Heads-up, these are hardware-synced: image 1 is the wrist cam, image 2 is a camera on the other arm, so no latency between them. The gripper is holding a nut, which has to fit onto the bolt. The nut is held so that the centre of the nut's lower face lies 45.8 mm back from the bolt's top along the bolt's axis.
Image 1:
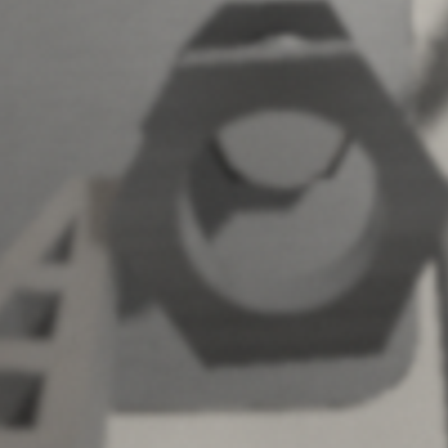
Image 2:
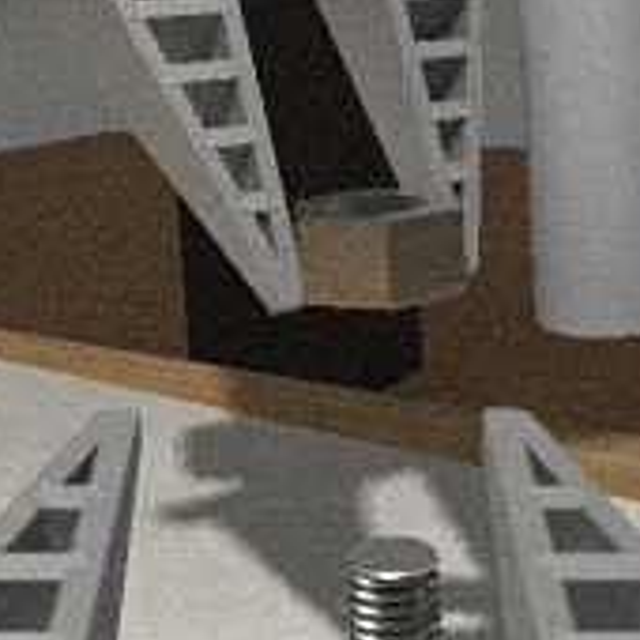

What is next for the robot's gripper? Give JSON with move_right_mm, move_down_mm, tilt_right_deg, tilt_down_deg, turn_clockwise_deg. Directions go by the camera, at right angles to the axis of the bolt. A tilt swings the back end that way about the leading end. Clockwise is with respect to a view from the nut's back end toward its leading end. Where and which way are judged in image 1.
{"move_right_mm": 0.1, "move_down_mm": 0.0, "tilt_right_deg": 0, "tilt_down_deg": 0, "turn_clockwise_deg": 0}
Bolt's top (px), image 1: [280, 124]
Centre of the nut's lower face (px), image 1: [281, 186]
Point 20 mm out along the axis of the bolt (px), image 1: [281, 147]
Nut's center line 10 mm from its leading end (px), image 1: [281, 205]
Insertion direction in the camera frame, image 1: [0.00, -0.01, 1.00]
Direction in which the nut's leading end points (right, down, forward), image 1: [0.00, -0.01, 1.00]
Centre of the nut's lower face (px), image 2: [379, 287]
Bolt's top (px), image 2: [391, 554]
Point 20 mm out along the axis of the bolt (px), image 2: [386, 440]
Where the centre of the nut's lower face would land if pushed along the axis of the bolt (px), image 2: [392, 553]
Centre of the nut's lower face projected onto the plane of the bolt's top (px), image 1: [279, 124]
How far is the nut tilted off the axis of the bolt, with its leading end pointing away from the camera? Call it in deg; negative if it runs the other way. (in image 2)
0
